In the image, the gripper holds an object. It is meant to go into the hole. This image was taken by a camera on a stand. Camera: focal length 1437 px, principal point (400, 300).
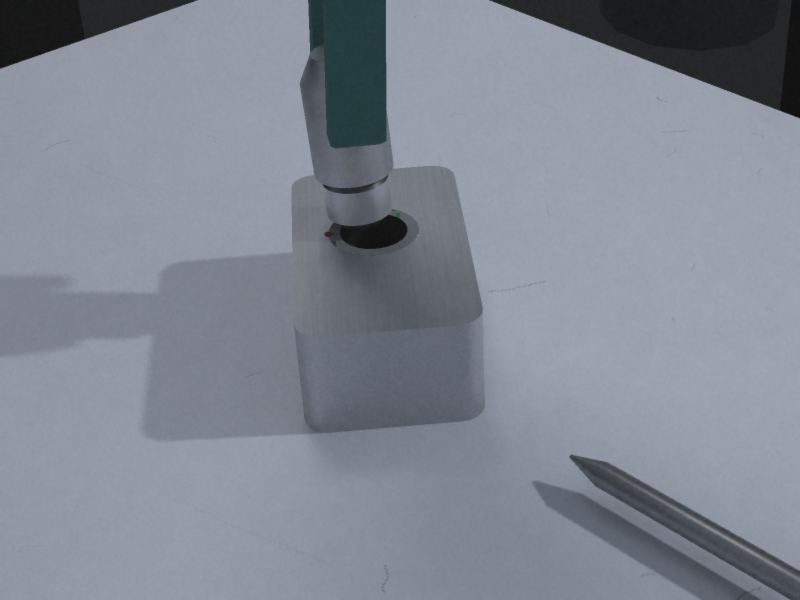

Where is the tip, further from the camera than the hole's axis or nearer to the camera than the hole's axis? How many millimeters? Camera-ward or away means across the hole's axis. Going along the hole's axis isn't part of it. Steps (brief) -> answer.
Tip at (361, 218), hole at (373, 231)
Gap along the axis ≈ 1.6 mm
Pushed straight in, it lands at (361, 223)
Its miss has a component of 8.4 px further from the camera
Scale that way ≈ 2.03 px/mm
Offset = 8.4 / 2.03 = 4.1 mm
Final answer: 4.1 mm further
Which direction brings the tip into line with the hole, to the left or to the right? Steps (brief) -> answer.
Tip at (361, 218), hole at (373, 231)
Gap along the axis ≈ 1.6 mm
Pushed straight in, it lands at (361, 223)
Its miss has a component of 11.6 px to the left
Scale that way ≈ 3.95 px/mm
Offset = 11.6 / 3.95 = 2.9 mm
Final answer: right
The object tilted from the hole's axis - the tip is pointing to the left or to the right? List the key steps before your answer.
Tip at (361, 218)
10 mm back along its center line: (355, 183)
If it were straight, that would be at (358, 183)
The difference has a component of 2.4 px to the left
At about 4.0 px/mm, that's 2.4 / 4.0 = 0.6 mm
Its rear end leans asin(0.6 / 10) = 3° that way, so its tip points to the right
Final answer: right
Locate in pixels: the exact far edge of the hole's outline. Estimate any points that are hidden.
(372, 213)
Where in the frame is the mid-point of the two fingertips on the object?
(347, 117)
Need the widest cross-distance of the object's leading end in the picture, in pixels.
46
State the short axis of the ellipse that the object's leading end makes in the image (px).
22
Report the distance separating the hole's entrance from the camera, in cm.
36.3 cm
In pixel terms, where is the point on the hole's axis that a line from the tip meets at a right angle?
(373, 225)
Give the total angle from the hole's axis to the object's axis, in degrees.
4
